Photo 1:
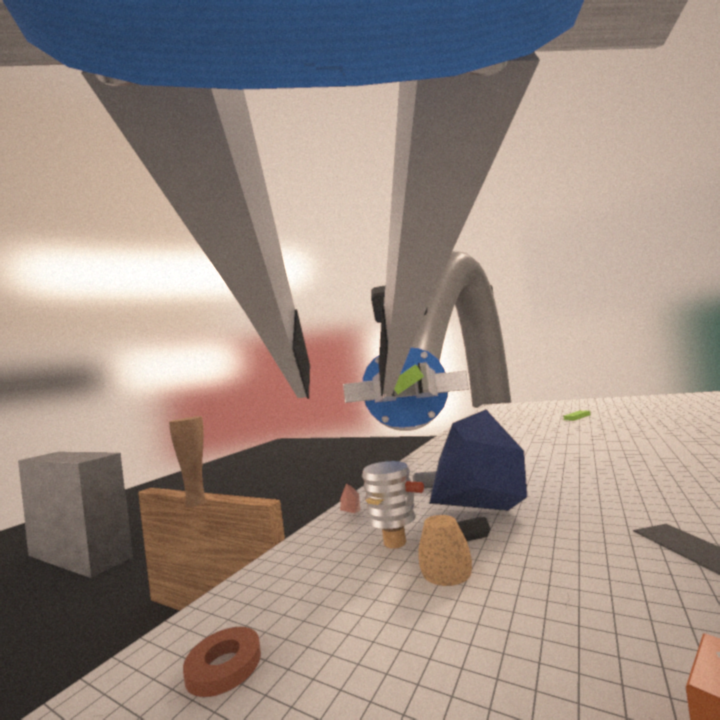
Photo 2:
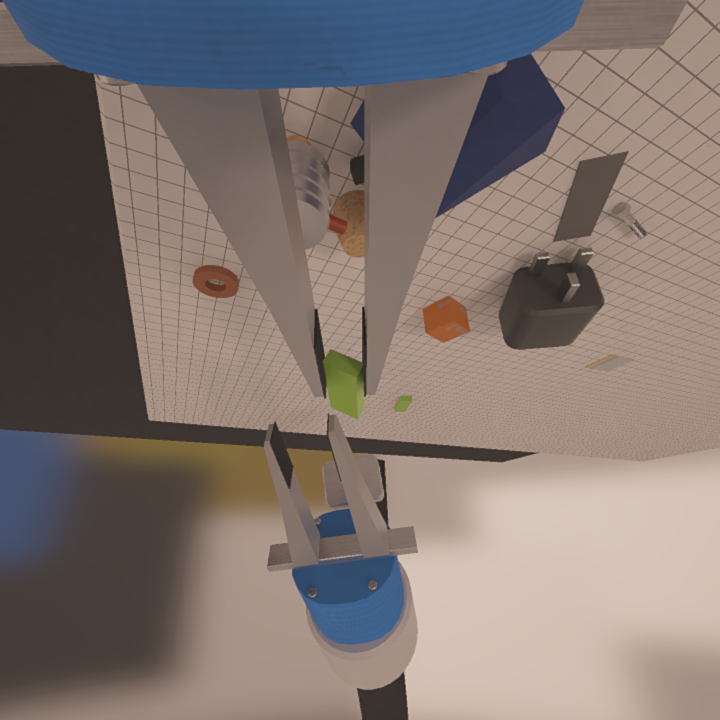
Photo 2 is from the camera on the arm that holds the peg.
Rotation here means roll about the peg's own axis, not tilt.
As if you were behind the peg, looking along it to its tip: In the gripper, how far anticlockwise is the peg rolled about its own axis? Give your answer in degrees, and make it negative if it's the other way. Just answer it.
-28
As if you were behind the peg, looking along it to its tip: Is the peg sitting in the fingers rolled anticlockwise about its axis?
No
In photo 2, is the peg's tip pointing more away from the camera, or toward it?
Away
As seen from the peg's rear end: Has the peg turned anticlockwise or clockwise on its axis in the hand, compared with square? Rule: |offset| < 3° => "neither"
Clockwise
